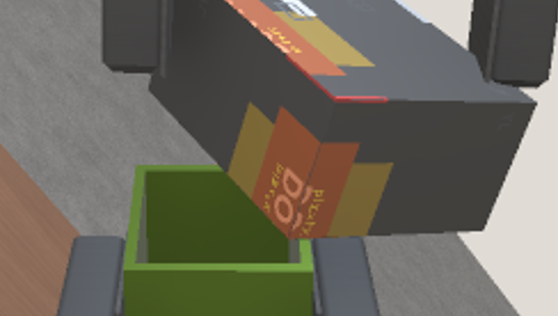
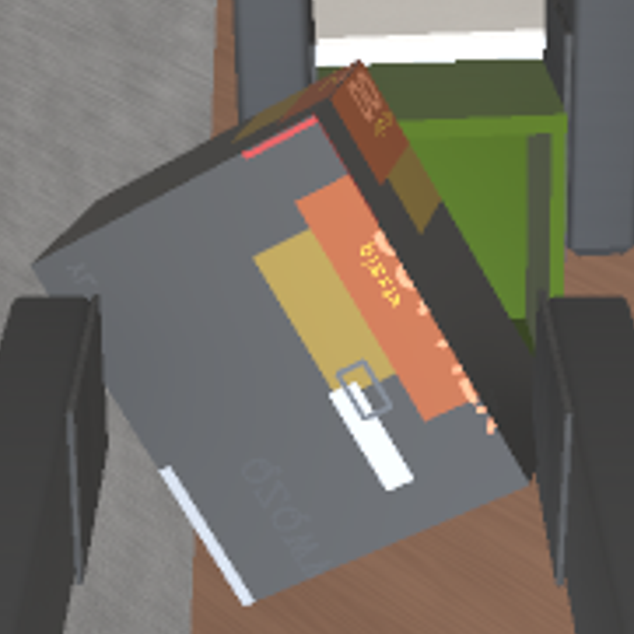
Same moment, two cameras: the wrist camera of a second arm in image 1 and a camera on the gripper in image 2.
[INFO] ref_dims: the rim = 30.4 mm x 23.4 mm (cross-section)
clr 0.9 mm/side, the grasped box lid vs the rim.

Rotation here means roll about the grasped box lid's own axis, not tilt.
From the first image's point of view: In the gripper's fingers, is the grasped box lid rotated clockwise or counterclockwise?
Counterclockwise

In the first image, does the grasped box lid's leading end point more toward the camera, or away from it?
Away

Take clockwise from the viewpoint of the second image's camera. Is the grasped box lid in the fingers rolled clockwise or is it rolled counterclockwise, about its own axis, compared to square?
Counterclockwise

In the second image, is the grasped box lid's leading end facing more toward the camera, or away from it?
Away

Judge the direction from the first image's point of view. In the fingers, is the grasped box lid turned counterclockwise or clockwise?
Counterclockwise
